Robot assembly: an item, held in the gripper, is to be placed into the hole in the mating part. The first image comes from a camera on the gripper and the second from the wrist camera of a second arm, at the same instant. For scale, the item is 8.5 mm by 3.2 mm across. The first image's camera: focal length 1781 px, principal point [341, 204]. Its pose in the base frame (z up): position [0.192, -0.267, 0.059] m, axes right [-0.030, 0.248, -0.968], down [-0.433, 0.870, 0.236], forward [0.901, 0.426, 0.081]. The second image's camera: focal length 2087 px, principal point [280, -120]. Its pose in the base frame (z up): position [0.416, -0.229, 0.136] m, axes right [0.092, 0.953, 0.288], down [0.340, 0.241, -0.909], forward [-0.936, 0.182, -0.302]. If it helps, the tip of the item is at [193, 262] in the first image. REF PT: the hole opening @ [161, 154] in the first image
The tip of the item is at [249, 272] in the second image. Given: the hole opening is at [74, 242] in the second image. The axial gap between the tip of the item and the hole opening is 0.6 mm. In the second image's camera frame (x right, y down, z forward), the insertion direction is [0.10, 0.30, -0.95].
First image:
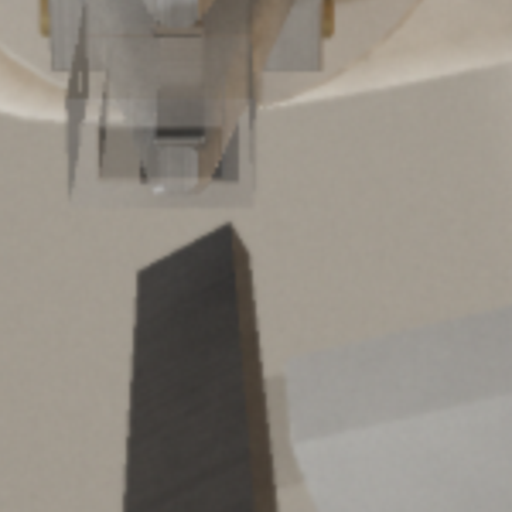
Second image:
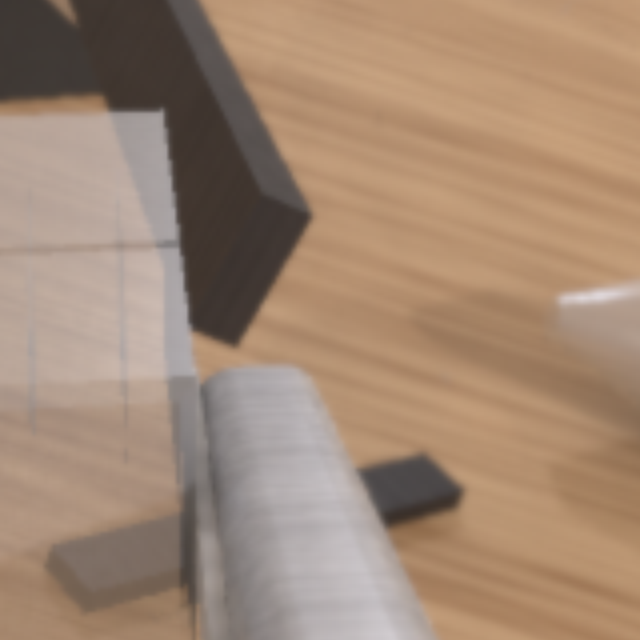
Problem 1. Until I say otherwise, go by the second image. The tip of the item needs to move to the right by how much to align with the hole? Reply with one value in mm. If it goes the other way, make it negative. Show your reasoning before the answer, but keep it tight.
Tip at [249, 272], hole at [74, 242]
Gap along the axis ≈ 0.6 mm
Pushed straight in, it lands at [250, 277]
Its miss has a component of 171.0 px to the right
Scale that way ≈ 19.1 px/mm
Offset = 171.0 / 19.1 = 9.0 mm
So: -9.0

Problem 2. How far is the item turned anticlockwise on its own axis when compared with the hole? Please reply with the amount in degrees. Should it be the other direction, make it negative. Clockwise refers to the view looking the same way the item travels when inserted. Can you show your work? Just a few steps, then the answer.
Across its tip, its midline runs from [211, 338] to [288, 204]
Matched to the hole, that would run from [249, 343] to [249, 198]
So it's rolled about 29° anticlockwise
So: +29

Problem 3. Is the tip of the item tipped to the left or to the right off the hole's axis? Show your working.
Tip at [249, 272]
30 mm back along its center line: [158, 64]
If it were straight, that would be at [209, 55]
The difference has a component of 51.2 px to the left
At about 15.01 px/mm, that's 51.2 / 15.01 = 3.4 mm
Its back end leans asin(3.4 / 30) = 7° that way, so its tip points to the right
So: Right

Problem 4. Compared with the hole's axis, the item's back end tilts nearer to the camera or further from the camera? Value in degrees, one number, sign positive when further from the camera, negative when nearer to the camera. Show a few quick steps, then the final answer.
Tip at [249, 272]
30 mm back along its center line: [158, 64]
If it were straight, that would be at [209, 55]
The difference has a component of 2.4 px further from the camera
At about 13.86 px/mm, that's 2.4 / 13.86 = 0.2 mm
Its back end leans asin(0.2 / 30) = 0° that way
So: 0

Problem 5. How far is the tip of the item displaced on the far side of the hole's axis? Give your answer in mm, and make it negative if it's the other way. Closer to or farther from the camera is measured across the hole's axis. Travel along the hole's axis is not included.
+3.3

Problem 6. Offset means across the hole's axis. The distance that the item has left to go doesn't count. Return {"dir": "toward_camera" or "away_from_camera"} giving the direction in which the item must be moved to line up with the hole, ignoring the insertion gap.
{"dir": "toward_camera"}

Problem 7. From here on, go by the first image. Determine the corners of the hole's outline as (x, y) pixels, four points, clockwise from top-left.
[98, 128], [223, 128], [223, 179], [99, 180]

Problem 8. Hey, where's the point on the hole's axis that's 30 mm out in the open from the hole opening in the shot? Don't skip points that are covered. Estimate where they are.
[150, 343]

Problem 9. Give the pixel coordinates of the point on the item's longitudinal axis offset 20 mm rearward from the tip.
[196, 362]

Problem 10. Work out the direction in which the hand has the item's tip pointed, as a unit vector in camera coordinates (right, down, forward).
[-0.09, -0.32, 0.94]

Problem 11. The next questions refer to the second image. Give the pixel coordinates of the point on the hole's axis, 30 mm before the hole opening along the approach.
[70, 28]

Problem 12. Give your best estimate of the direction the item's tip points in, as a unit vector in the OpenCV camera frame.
[0.22, 0.29, -0.93]

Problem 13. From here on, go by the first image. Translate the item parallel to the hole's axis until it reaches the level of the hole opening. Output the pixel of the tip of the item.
[193, 259]
